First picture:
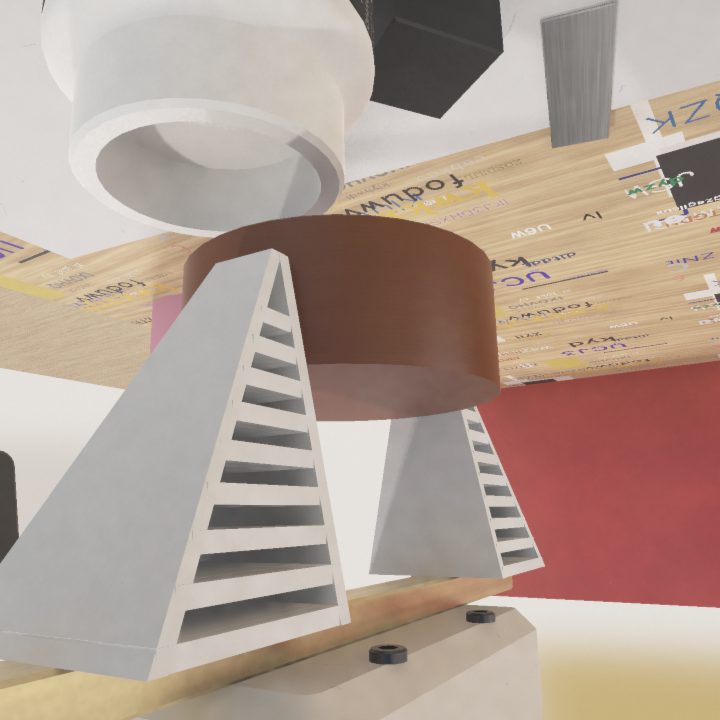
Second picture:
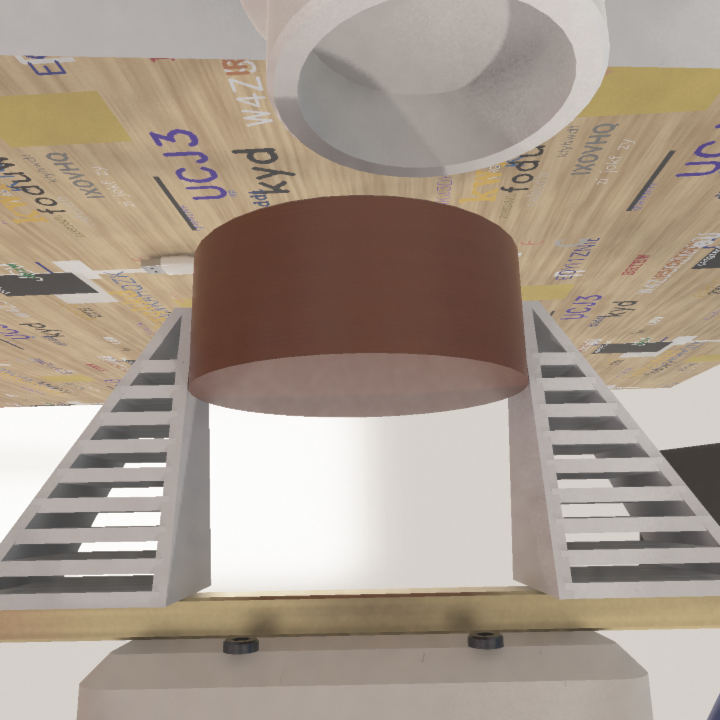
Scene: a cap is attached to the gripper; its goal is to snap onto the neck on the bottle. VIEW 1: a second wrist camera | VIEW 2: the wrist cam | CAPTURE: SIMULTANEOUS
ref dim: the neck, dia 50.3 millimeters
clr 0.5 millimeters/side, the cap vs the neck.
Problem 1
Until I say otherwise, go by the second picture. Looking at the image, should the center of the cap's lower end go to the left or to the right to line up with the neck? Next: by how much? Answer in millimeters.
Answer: Right, 13.4 mm

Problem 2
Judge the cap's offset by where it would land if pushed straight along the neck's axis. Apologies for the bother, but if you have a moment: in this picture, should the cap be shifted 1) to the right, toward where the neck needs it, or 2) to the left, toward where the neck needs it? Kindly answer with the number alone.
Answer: 1

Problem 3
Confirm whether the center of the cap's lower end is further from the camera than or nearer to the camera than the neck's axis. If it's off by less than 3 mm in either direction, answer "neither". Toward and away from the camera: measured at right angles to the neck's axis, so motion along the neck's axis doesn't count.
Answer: Further

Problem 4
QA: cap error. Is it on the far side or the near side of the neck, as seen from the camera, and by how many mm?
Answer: Far side, 19.6 mm

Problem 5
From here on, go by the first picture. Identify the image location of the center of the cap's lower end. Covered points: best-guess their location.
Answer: (338, 281)

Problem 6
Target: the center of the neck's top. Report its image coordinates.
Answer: (212, 185)

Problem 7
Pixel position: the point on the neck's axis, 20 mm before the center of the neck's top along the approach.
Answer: (208, 285)

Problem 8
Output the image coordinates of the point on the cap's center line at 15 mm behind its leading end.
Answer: (339, 361)

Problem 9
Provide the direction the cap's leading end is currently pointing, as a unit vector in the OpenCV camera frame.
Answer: [-0.02, -0.97, 0.23]

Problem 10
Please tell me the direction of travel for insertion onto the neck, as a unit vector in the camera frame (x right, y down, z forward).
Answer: [-0.02, -0.97, 0.23]

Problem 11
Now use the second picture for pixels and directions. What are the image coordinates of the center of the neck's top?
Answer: (433, 96)

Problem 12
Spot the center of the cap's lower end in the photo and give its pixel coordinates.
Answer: (356, 269)

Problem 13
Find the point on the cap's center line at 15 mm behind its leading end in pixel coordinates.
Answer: (357, 353)

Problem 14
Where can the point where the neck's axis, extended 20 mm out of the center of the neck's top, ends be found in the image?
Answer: (439, 218)

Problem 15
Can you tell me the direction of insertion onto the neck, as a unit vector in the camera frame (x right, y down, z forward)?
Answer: [-0.02, -0.97, 0.23]

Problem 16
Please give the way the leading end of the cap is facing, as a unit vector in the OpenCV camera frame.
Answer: [-0.02, -0.97, 0.23]

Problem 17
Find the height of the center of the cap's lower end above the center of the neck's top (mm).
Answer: 19.6 mm

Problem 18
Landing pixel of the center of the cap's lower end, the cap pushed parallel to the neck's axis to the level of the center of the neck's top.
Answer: (354, 168)

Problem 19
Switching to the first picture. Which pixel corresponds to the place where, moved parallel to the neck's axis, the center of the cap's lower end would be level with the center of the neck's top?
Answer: (337, 183)
